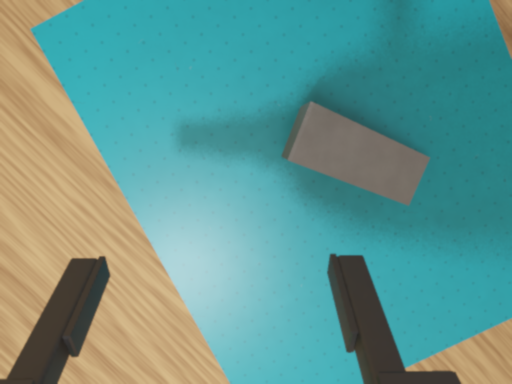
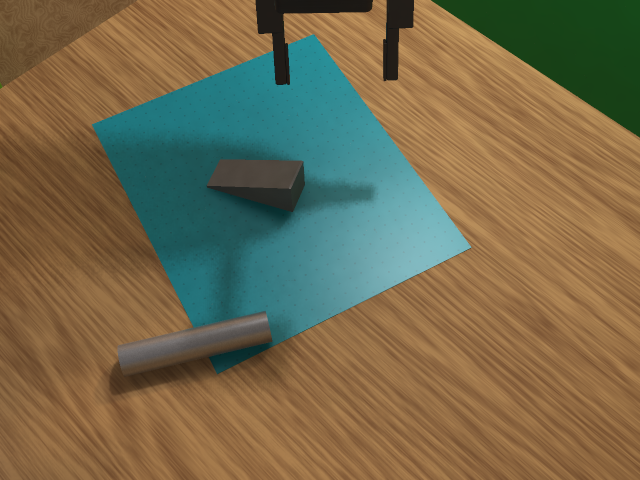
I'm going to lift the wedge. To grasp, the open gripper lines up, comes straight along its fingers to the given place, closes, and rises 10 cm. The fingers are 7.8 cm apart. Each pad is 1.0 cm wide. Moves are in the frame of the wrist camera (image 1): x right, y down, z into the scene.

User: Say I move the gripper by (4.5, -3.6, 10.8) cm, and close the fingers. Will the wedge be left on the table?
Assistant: Yes.

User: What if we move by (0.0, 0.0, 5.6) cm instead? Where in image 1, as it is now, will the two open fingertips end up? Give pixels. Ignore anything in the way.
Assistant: (151, 243) and (307, 242)
